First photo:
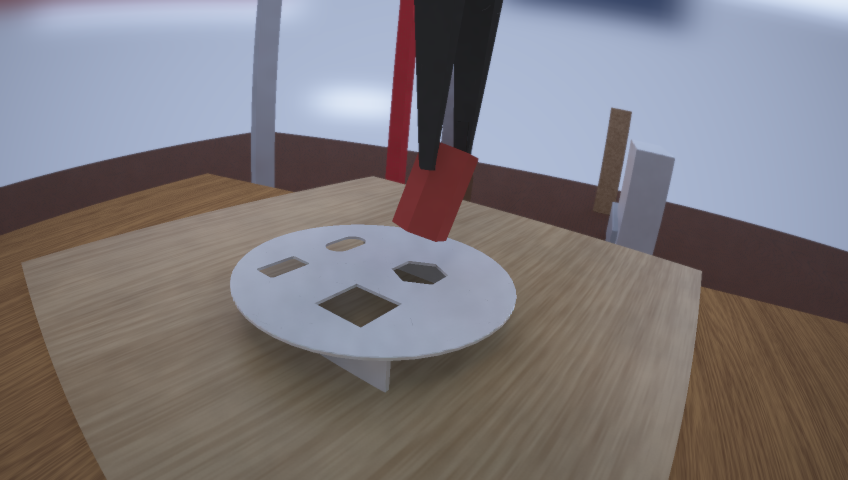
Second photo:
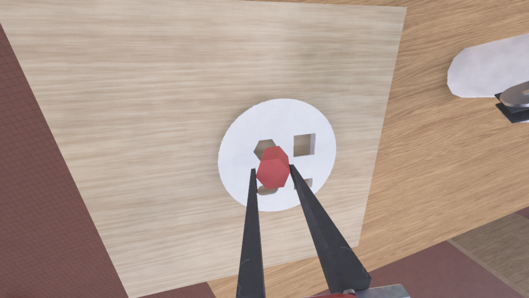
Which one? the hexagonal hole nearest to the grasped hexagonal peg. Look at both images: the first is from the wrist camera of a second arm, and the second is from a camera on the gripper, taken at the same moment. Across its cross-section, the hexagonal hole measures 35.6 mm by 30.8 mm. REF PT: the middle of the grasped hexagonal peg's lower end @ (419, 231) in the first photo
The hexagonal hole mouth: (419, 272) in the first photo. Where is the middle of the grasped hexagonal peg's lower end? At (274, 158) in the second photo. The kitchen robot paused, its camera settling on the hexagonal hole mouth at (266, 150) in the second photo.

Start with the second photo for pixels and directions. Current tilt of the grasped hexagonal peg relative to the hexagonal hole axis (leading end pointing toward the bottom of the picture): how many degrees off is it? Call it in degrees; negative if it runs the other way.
7
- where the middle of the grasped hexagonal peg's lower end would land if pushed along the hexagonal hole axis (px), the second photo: (269, 150)
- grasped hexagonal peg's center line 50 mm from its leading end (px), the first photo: (450, 152)
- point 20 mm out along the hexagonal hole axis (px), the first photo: (422, 242)
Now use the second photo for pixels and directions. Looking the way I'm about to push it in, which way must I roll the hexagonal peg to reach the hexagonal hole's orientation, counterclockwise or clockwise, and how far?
Clockwise, 7°.
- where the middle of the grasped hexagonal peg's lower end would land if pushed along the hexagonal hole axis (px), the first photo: (415, 273)
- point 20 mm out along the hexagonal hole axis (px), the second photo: (269, 155)
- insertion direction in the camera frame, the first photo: [-0.09, 0.93, 0.35]
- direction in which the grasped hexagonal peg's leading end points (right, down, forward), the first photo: [-0.36, 0.92, 0.18]
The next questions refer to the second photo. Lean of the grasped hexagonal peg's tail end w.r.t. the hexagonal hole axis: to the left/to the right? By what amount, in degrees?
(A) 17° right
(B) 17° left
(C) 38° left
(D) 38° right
B
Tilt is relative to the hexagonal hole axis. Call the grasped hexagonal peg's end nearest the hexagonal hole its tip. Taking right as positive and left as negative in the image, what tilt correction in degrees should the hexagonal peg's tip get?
-17°
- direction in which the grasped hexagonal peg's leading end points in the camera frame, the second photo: [0.08, -0.25, 0.97]
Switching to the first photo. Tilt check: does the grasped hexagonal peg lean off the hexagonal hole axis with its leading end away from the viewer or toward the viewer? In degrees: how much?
toward, 10°
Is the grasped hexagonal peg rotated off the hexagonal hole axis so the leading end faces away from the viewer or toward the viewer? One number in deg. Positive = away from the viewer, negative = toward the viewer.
-10
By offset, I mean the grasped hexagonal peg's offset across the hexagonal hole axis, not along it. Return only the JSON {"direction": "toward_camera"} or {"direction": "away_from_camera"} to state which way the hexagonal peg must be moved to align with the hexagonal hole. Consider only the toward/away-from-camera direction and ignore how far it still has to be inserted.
{"direction": "away_from_camera"}
